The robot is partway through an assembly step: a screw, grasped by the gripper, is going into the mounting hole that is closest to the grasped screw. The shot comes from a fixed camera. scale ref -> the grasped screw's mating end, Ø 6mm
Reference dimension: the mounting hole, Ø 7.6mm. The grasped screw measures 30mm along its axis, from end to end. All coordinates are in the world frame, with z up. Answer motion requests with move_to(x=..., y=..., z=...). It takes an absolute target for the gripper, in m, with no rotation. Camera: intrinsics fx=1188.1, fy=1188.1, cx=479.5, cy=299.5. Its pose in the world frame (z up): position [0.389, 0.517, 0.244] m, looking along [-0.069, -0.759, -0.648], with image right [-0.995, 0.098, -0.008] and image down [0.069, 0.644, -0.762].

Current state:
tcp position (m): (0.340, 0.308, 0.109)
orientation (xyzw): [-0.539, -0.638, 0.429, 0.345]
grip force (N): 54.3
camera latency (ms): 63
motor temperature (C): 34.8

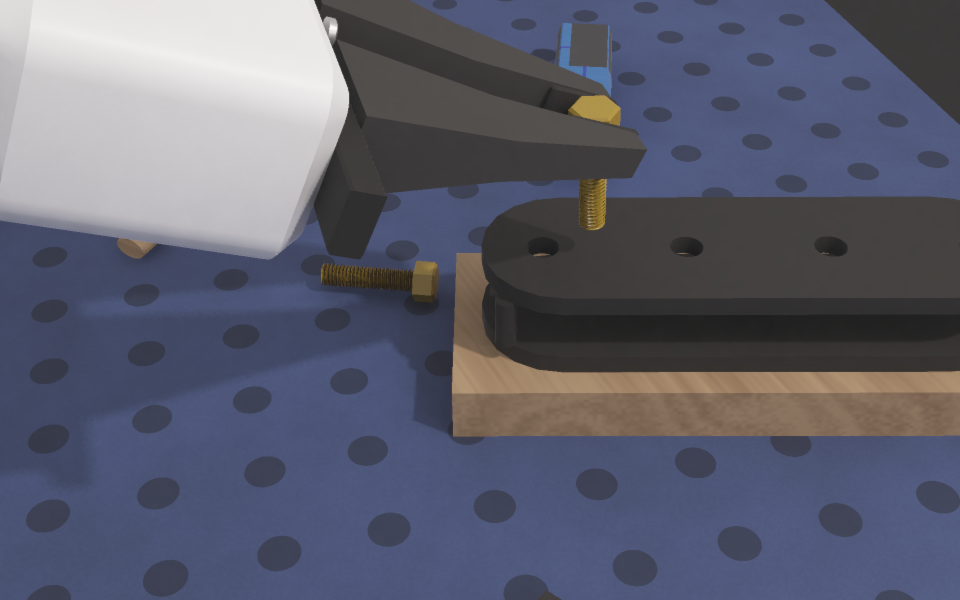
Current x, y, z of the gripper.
(0.340, 0.308, 0.109)
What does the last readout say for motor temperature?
34.8 C
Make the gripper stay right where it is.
move_to(x=0.340, y=0.308, z=0.109)
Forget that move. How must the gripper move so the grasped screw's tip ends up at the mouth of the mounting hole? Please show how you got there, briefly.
Now at (0.340, 0.308, 0.109)
Move by (0.010, -0.004, -0.009)
x: 0.340 + 0.010 = 0.350
y: 0.308 - 0.004 = 0.304
z: 0.109 - 0.009 = 0.100
Answer: move_to(x=0.350, y=0.304, z=0.100)
